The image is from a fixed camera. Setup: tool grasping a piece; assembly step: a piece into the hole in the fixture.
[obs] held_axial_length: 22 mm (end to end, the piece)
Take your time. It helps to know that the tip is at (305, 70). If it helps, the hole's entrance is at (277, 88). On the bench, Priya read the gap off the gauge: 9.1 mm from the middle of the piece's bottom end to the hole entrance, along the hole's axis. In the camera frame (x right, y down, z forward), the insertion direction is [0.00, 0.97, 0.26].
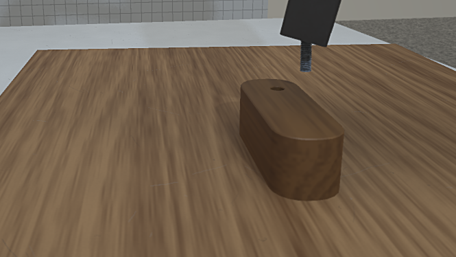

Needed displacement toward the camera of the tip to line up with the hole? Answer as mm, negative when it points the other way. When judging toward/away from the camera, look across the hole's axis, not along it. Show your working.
Tip at (305, 70), hole at (277, 88)
Gap along the axis ≈ 9.1 mm
Pushed straight in, it lands at (304, 91)
Its miss has a component of 1.0 px toward the camera
Scale that way ≈ 0.66 px/mm
Offset = 1.0 / 0.66 = 1.5 mm
Answer: -1.5

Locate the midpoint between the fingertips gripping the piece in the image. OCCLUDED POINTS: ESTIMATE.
(307, 30)

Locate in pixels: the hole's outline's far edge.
(277, 86)

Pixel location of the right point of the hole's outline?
(284, 88)

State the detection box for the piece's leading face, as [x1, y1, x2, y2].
[299, 69, 311, 72]

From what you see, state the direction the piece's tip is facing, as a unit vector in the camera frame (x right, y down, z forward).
[0.03, 0.97, 0.24]

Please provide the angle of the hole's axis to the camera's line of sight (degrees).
73
